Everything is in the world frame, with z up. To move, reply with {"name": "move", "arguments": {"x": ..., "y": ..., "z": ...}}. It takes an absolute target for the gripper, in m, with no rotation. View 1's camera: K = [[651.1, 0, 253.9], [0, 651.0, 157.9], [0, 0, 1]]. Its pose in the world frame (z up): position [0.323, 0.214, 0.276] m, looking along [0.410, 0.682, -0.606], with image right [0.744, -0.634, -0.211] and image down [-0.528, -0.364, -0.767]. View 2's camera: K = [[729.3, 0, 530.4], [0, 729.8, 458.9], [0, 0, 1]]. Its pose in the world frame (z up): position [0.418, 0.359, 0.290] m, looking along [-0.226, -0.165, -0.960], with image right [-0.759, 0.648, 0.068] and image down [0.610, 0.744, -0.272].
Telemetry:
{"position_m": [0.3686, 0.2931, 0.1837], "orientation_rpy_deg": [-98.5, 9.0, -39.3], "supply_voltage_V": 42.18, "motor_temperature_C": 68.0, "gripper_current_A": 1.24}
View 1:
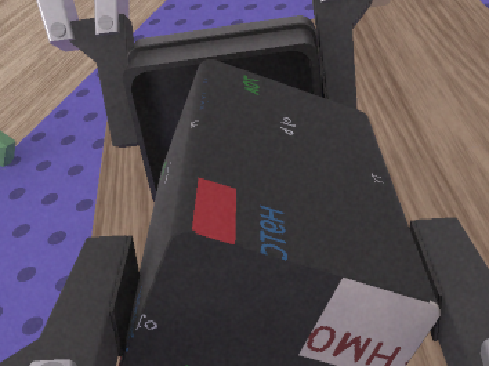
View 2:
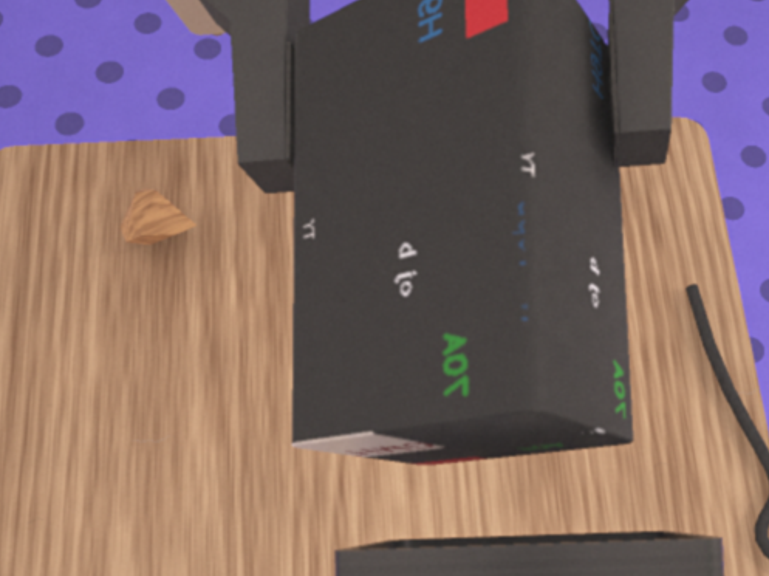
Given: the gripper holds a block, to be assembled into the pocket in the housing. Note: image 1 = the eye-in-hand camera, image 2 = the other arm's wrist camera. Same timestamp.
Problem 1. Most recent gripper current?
1.24 A
